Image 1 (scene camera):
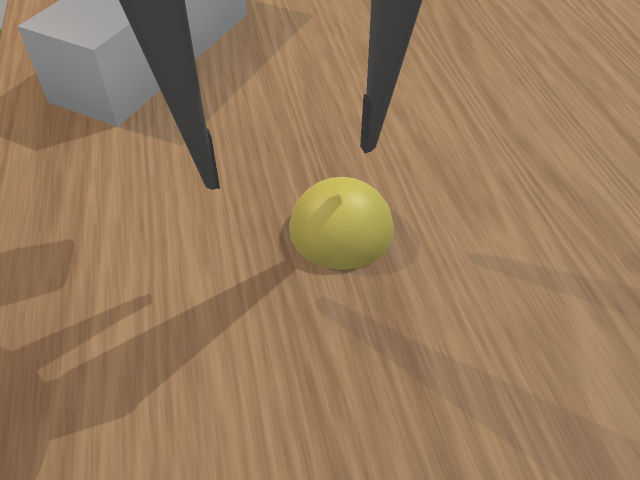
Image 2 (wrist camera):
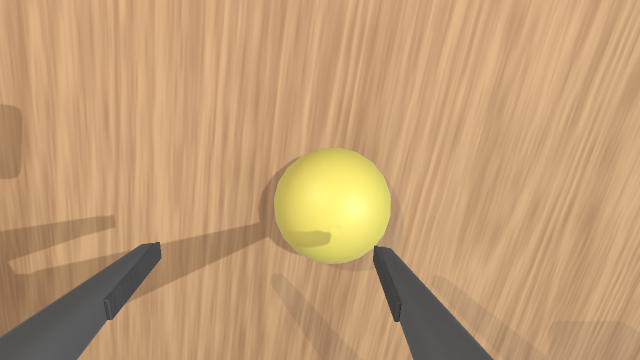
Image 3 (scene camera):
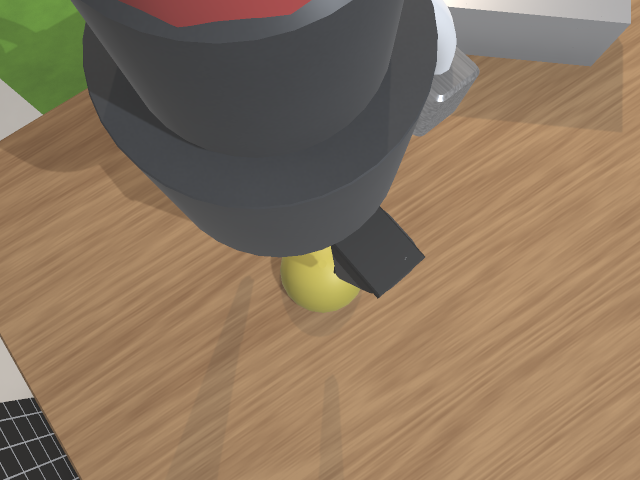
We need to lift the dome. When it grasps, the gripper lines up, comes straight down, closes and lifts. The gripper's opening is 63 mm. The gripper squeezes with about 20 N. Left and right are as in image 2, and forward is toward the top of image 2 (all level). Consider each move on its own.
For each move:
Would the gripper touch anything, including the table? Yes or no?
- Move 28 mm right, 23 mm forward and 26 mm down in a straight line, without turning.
No
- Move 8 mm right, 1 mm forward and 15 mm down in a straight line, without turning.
No
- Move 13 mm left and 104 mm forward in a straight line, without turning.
No
